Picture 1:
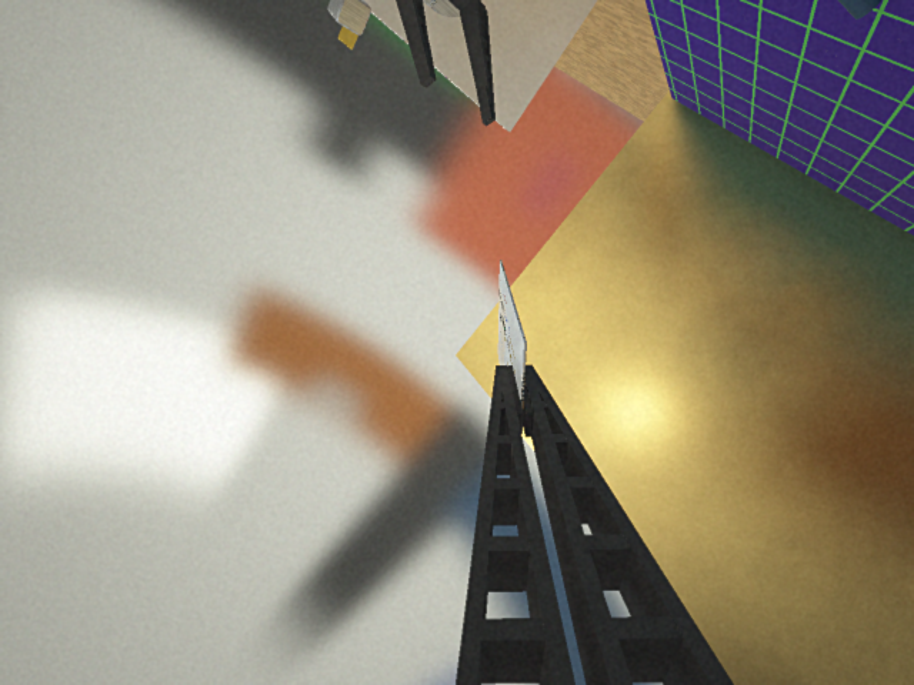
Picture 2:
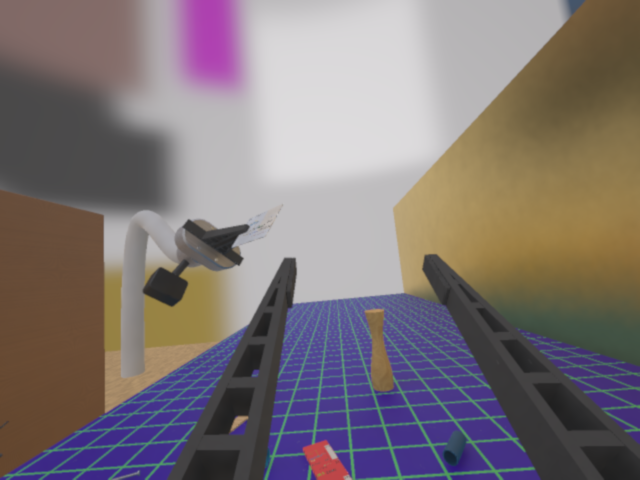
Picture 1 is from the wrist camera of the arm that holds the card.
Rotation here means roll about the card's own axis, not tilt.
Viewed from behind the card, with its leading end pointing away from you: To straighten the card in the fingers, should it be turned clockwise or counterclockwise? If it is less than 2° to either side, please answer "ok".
ok

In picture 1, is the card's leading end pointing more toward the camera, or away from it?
Away
